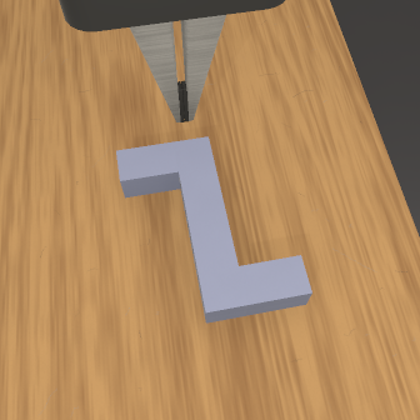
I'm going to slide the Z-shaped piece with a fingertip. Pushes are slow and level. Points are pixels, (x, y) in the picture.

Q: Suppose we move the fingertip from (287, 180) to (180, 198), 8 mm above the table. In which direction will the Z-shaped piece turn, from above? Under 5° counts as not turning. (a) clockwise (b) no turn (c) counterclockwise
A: c
